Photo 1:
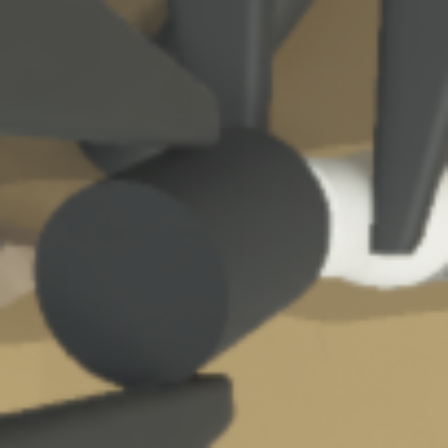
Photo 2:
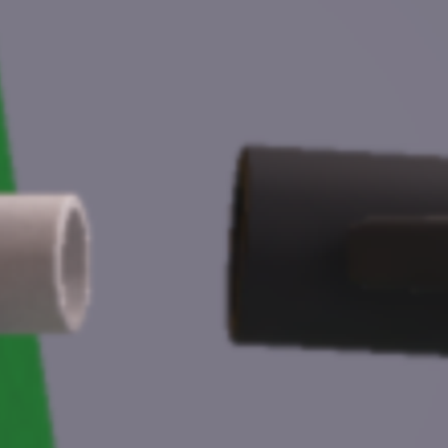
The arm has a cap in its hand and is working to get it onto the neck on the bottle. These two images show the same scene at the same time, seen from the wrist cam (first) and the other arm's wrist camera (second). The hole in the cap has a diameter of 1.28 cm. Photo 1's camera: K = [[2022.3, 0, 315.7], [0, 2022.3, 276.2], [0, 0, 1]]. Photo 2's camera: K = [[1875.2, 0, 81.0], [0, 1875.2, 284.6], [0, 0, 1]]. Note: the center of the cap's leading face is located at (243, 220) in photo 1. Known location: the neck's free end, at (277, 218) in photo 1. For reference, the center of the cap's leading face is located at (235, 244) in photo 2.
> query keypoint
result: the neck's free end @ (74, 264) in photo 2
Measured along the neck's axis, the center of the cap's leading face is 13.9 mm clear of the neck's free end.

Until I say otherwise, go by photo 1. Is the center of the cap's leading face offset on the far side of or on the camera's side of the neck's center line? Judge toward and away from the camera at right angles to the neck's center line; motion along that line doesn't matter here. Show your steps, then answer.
Photo 1: leading end at (243, 220), neck at (277, 218)
Photo 2: leading end at (235, 244), neck at (74, 264)
Let g be the gap along the axis, d the offset away from photo 1's camera, and s the offset downward in photo 1
s ≈ 0.1 mm
In photo 1 it looks 3.0 mm out along the axis: 0.33 g + 0.94 d = 3.0
In photo 2 it looks 13.5 mm out along the axis: 0.97 g + 0.01 d + 0.23 s = 13.5
Solving: g = 13.9 mm, d = -1.7 mm
Final answer: Camera's side
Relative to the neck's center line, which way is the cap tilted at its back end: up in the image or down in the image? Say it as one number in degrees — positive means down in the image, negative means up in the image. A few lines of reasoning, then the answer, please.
Leading end at (243, 220)
20 mm back along its center line: (142, 279)
If it were straight, that would be at (155, 221)
The difference has a component of 57.8 px down in the image
At about 12.74 px/mm, that's 57.8 / 12.74 = 4.5 mm
Its back end leans asin(4.5 / 20) = 13° that way, so its leading end points up in the image
Final answer: 13
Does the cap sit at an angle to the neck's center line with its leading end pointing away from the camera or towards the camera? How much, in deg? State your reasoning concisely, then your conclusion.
Leading end at (243, 220)
20 mm back along its center line: (142, 279)
If it were straight, that would be at (155, 221)
The difference has a component of 16.2 px away from the camera
At about 11.78 px/mm, that's 16.2 / 11.78 = 1.4 mm
Its back end leans asin(1.4 / 20) = 4° that way, so its leading end points towards the camera
Final answer: Towards, 4°
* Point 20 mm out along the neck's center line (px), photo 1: (200, 219)
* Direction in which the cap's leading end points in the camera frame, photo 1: [0.36, -0.26, 0.89]
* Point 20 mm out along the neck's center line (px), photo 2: (307, 264)
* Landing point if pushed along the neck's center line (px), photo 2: (75, 245)
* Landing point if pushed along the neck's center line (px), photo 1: (294, 219)
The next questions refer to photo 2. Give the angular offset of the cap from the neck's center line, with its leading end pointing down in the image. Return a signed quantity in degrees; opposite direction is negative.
-3
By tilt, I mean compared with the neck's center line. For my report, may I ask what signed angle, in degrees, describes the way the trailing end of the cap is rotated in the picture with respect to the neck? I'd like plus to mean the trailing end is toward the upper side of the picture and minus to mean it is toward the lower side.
-3°
